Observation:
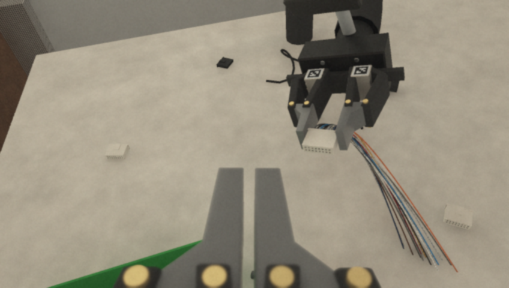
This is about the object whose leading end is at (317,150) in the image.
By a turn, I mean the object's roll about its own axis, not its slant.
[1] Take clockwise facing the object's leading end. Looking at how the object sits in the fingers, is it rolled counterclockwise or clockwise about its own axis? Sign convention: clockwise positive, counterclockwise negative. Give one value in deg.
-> 5.0

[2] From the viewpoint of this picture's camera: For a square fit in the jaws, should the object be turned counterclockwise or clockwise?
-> Counterclockwise

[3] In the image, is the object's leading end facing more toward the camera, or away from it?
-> Toward

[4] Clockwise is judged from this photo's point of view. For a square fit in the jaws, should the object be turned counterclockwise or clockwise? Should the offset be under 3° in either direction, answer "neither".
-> Counterclockwise
